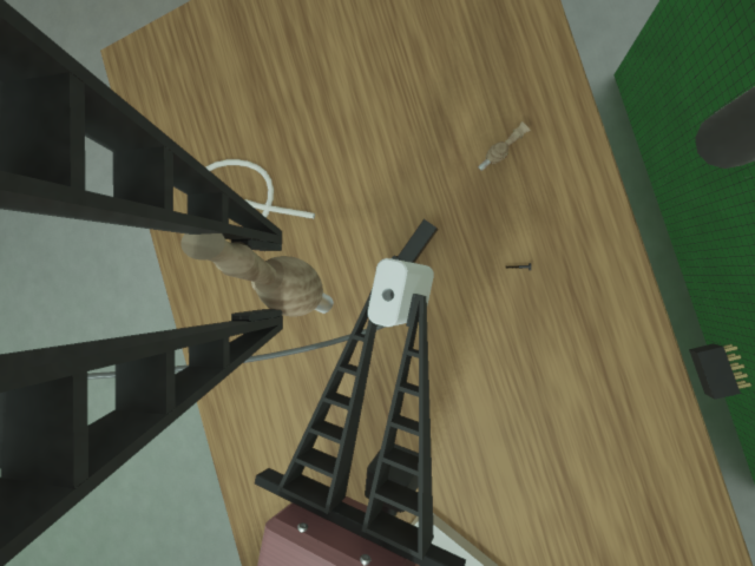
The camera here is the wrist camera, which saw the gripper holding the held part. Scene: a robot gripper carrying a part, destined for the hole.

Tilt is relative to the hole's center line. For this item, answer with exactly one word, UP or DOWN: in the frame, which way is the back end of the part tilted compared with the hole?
UP

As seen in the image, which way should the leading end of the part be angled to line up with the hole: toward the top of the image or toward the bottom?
top

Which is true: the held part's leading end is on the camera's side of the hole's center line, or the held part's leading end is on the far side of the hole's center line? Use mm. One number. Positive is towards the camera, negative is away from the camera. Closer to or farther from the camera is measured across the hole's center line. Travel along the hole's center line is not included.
2

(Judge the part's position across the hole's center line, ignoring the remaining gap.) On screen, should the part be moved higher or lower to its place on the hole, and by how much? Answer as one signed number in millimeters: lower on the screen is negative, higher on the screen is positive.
+3 mm

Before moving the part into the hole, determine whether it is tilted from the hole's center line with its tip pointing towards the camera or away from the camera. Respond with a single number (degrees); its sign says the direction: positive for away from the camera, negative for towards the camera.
2

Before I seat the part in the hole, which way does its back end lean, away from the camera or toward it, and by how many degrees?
Toward the camera, by 2 degrees.

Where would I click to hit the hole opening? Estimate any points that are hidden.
(388, 294)

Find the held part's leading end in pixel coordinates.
(325, 304)

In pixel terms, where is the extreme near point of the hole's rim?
(394, 294)

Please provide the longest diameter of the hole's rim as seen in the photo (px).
14 px

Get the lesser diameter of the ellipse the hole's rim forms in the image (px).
13 px

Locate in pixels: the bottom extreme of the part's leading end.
(324, 313)

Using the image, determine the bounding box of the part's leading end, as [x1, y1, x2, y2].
[317, 295, 333, 313]

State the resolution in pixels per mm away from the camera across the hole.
2.1

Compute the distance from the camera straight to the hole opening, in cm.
19.7 cm

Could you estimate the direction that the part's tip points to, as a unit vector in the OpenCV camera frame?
[0.35, 0.27, 0.90]

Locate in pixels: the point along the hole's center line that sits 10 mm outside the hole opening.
(379, 295)

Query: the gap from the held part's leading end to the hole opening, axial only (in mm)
60 mm

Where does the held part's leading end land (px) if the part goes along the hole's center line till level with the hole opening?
(392, 300)
